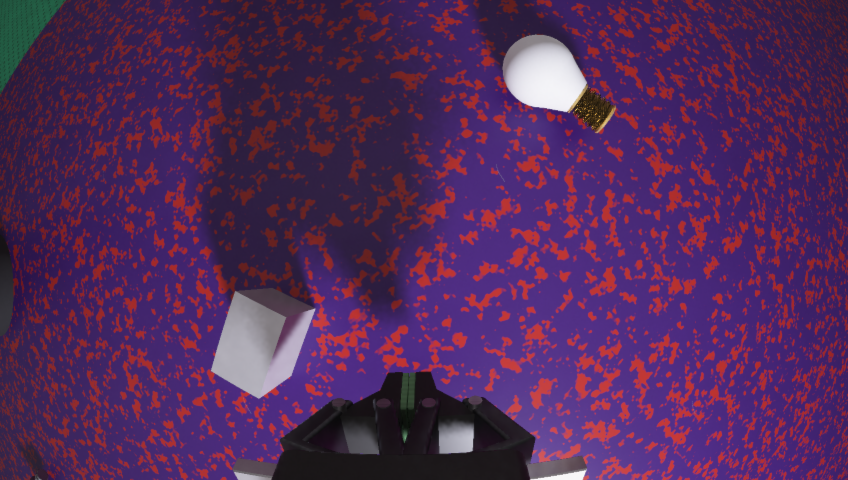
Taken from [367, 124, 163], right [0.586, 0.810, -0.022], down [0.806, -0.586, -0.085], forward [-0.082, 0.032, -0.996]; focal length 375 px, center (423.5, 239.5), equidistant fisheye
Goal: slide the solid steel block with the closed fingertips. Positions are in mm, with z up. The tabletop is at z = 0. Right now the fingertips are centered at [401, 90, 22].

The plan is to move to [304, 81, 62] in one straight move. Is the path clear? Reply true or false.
true
